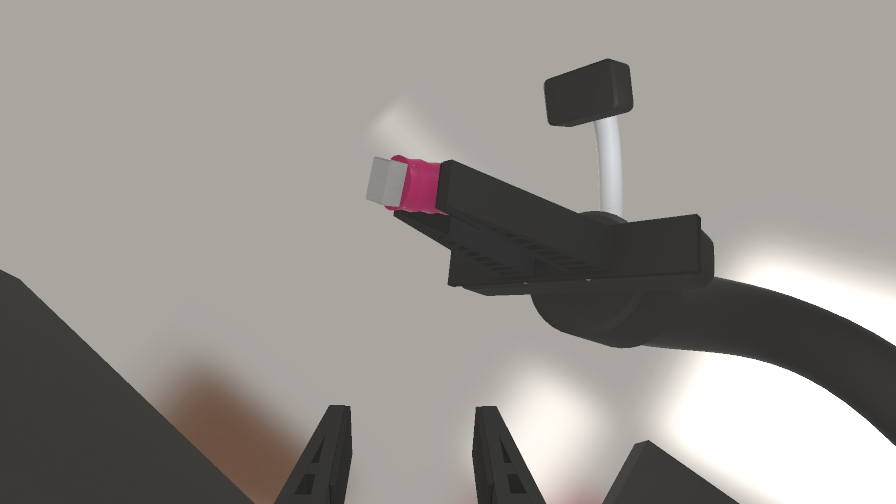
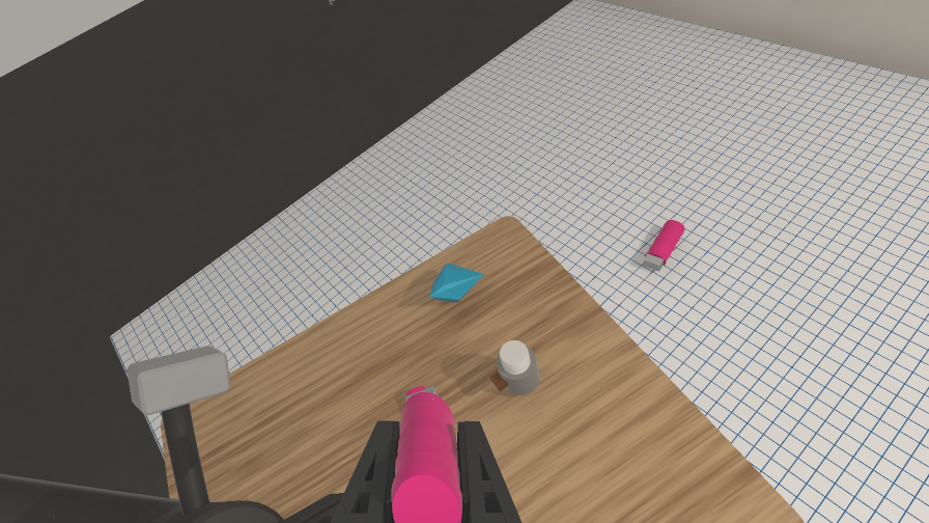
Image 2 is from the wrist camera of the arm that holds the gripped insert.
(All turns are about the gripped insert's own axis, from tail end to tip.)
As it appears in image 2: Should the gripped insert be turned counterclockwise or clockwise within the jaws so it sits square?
Clockwise
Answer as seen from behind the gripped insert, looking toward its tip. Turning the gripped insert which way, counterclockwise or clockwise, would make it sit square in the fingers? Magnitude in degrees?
22° clockwise
